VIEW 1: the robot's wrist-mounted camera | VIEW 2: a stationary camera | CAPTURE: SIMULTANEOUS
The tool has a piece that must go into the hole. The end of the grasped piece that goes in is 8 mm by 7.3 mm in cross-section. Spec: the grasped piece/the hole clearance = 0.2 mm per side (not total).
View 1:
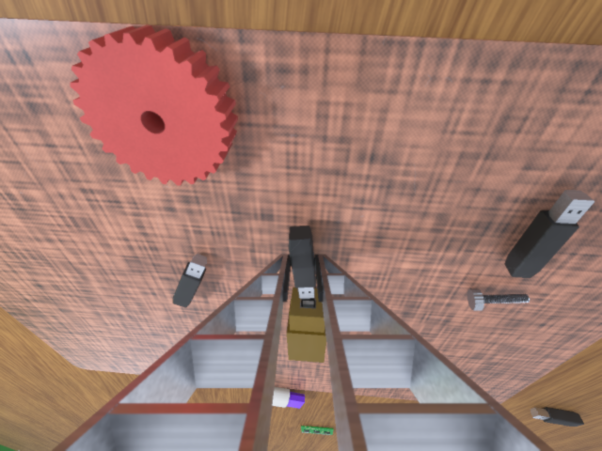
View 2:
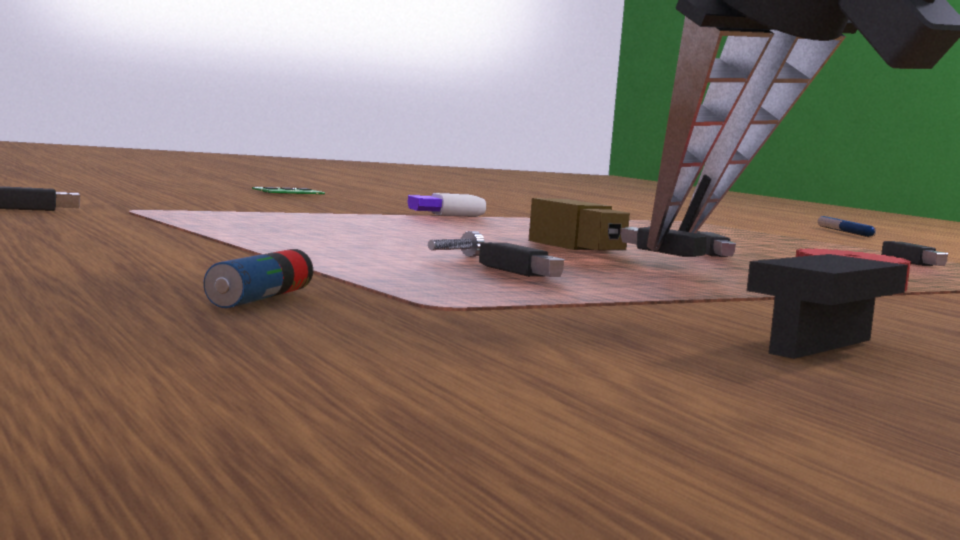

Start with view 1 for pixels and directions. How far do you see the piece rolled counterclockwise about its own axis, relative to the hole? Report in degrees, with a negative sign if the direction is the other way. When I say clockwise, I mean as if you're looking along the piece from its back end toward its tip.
4

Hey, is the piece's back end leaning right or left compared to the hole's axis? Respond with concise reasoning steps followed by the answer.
Tip at [307, 292]
30 mm back along its center line: [302, 257]
If it were straight, that would be at [307, 257]
The difference has a component of 5.0 px left
At about 2.02 px/mm, that's 5.0 / 2.02 = 2.5 mm
Its back end leans asin(2.5 / 30) = 5° that way, so its tip points right
Final answer: Left

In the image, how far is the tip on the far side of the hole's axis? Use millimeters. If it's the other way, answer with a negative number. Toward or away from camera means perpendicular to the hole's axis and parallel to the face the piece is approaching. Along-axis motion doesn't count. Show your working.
View 1: tip at [307, 292], hole at [308, 301]
View 2: tip at [626, 234], hole at [614, 231]
Let g be the gap along the axis, d the offset away from view 1's camera, and s the offset to the right in view 1
s ≈ -0.8 mm
In view 1 it looks 4.8 mm out along the axis: 0.54 g + 0.84 d = 4.8
In view 2 it looks 0.5 mm across the axis (down is positive): 0.99 d + 0.17 s = 0.5
Solving: g = 7.9 mm, d = 0.6 mm
Final answer: 0.6
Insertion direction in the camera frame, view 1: [0.00, 0.73, 0.68]
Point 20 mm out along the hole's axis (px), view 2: [641, 236]
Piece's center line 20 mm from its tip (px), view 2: [656, 239]
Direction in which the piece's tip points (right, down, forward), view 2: [-0.66, -0.15, 0.74]
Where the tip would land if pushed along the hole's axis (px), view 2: [615, 232]
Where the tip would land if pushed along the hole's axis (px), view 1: [306, 300]
